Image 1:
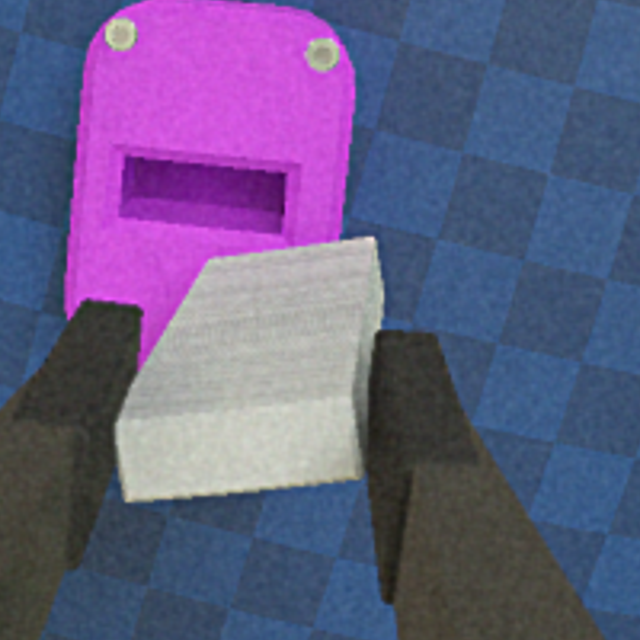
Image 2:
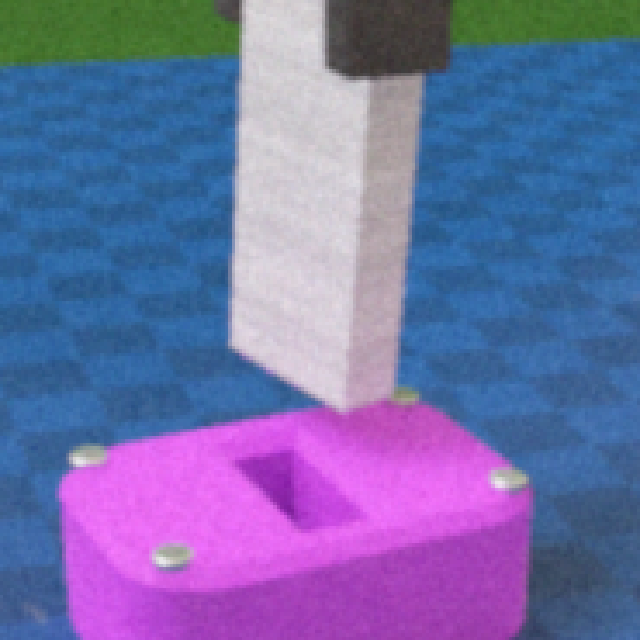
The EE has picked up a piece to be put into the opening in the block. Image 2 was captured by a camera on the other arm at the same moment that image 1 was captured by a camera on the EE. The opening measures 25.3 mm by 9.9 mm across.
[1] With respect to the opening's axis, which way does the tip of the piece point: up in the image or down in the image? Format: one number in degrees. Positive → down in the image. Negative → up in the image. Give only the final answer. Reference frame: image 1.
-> -1
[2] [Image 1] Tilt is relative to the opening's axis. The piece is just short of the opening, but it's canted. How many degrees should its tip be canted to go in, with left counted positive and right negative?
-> +5°
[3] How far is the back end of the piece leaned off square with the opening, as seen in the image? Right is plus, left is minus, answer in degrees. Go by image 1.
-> -5°
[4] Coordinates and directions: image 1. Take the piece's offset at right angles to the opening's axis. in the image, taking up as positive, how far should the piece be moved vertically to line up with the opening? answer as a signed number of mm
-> +10.2 mm
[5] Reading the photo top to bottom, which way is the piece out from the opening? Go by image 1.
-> Toward the bottom
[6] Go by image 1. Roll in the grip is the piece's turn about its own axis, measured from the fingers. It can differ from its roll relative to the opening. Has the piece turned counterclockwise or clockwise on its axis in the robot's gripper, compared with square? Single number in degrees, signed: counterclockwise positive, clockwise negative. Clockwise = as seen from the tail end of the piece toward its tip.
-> 15
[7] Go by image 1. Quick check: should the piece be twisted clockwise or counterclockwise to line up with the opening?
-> clockwise
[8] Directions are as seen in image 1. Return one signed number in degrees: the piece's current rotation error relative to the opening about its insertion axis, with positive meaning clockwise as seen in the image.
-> -15
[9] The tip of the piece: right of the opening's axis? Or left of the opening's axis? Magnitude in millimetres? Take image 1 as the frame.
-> Right, 14.4 mm
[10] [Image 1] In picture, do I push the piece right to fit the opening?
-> No
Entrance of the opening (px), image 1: x=201, y=198
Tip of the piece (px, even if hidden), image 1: x=296, y=276
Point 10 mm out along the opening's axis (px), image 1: x=196, y=211
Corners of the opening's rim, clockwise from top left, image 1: x=122, y=157, x=288, y=174, x=281, y=238, x=116, y=220
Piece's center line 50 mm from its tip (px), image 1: x=256, y=393
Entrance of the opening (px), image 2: x=300, y=477
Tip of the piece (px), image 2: x=310, y=374
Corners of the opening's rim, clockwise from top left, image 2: x=228, y=447, x=293, y=434, x=376, y=509, x=306, y=524
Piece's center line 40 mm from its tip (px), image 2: x=328, y=97
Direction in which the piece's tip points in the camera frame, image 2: [-0.11, 0.85, 0.51]
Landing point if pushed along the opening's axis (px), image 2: x=310, y=422
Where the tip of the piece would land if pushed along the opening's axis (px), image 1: x=296, y=264
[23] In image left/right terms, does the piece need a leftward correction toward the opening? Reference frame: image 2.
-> Yes
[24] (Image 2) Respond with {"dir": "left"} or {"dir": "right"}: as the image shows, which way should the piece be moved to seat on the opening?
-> {"dir": "left"}
